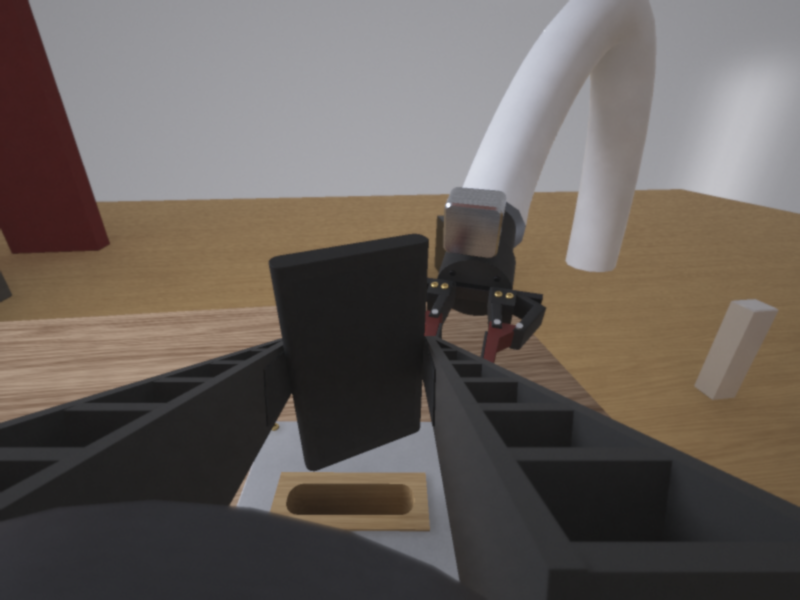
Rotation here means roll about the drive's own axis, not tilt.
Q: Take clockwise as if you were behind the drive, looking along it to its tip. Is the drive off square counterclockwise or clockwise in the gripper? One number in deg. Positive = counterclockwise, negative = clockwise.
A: 26
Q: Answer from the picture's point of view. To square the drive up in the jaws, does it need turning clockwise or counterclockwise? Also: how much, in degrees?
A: Clockwise, 26 deg
